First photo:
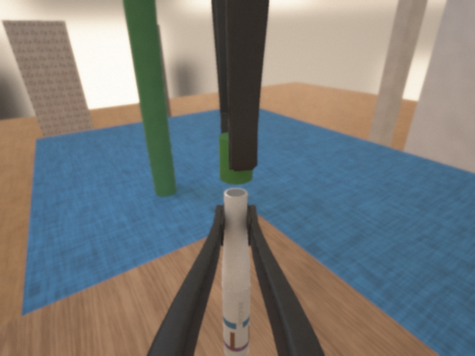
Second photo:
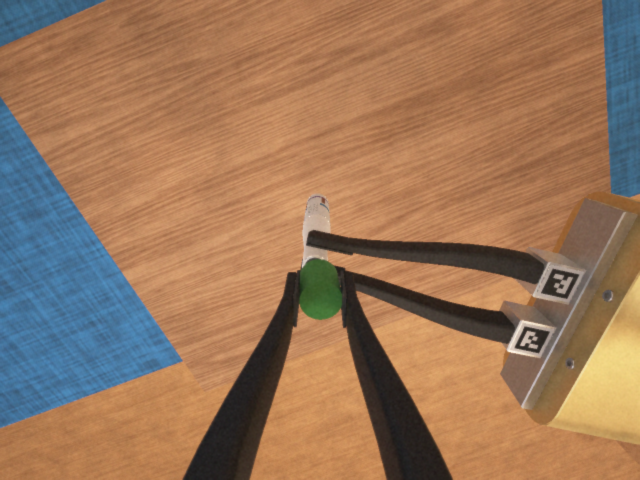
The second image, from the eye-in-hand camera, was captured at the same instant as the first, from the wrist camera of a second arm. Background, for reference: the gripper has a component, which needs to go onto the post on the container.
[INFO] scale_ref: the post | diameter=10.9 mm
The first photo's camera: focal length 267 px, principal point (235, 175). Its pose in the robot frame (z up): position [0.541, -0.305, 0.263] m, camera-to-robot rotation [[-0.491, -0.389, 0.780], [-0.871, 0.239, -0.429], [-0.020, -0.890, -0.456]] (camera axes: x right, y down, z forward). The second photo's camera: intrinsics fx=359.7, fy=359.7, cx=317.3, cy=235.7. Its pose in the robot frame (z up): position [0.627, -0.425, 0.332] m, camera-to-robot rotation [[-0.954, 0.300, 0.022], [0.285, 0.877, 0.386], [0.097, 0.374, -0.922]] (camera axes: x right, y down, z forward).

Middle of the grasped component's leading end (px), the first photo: (236, 177)
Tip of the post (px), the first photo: (235, 192)
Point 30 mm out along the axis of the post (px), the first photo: (235, 128)
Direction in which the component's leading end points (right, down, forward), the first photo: [-0.01, 0.92, 0.40]
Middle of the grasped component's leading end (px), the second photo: (318, 276)
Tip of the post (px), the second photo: (315, 267)
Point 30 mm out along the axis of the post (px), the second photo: (313, 304)
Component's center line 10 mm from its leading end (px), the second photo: (319, 288)
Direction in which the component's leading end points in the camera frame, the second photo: [-0.04, -0.34, 0.94]
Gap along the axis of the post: 8.0 mm
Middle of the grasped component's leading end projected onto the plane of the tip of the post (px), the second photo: (318, 267)
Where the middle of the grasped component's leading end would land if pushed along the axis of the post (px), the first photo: (236, 193)
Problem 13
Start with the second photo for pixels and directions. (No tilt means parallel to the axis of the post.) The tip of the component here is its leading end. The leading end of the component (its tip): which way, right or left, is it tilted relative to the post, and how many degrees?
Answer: Left, 3°
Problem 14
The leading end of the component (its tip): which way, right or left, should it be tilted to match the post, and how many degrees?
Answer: Right, 3°
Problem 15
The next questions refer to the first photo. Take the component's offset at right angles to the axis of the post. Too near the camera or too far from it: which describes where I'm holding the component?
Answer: Too near the camera.
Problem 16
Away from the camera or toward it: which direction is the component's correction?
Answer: Away from the camera.
